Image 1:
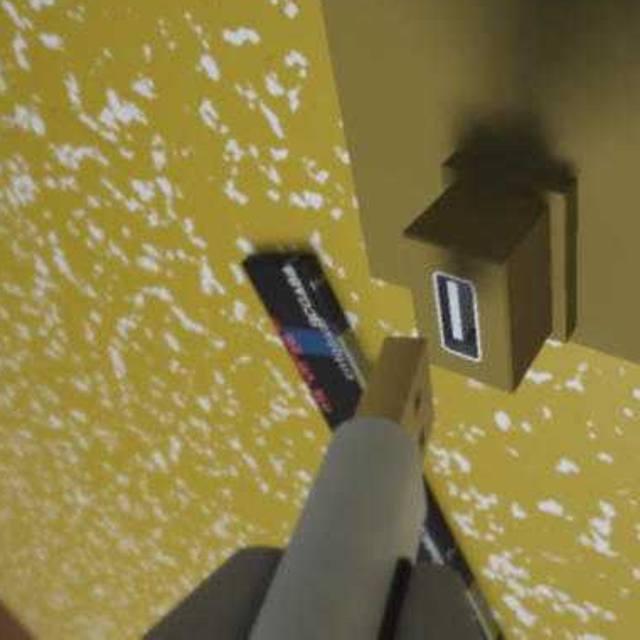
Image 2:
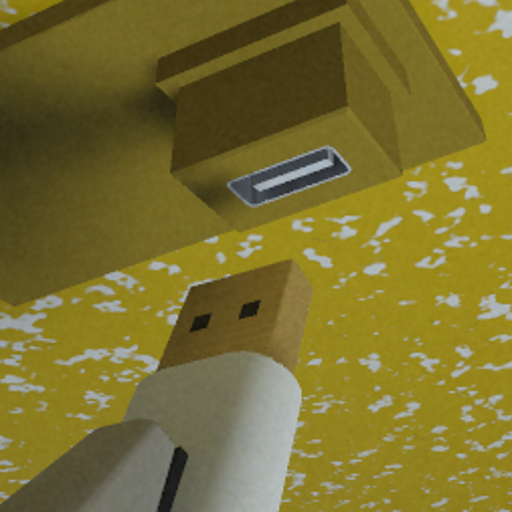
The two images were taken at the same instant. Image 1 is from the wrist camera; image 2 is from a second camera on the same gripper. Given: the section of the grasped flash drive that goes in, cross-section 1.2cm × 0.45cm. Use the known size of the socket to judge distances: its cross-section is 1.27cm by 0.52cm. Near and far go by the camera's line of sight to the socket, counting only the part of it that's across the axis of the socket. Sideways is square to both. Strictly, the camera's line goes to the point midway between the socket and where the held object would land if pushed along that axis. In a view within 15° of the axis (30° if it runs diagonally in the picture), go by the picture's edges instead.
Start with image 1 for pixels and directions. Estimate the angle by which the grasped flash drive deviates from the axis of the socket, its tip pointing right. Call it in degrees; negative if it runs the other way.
-16
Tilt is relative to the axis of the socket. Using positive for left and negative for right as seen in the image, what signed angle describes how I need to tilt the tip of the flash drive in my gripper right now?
-16°
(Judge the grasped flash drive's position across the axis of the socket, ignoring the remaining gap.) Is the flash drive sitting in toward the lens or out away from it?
in
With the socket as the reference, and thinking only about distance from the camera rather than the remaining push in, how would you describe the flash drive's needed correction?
Further from the camera
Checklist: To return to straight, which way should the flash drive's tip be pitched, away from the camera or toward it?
The tip should be pitched 14° toward the camera.
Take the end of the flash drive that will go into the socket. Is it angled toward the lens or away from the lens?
Away from the lens
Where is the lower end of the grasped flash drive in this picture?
(411,377)
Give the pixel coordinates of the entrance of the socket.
(457,317)
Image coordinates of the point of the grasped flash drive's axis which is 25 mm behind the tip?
(336,615)
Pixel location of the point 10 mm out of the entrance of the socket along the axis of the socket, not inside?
(414,373)
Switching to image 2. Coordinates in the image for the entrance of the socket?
(289,177)
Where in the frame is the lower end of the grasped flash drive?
(251,287)
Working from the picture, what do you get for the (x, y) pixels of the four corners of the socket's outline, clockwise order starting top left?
(227,183), (329,146), (350,170), (252,205)
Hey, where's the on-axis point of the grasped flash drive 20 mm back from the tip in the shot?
(189,480)
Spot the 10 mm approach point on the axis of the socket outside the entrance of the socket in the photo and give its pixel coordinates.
(291,257)
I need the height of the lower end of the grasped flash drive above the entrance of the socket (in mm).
13.1 mm
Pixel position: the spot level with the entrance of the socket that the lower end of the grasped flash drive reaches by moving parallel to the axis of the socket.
(252,177)
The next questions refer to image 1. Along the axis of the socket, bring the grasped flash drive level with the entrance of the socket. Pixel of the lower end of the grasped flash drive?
(470,301)
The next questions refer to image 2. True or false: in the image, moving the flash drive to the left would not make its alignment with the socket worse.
False
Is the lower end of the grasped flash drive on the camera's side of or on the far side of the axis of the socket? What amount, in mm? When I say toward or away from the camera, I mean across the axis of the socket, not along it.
Camera's side, 0.1 mm
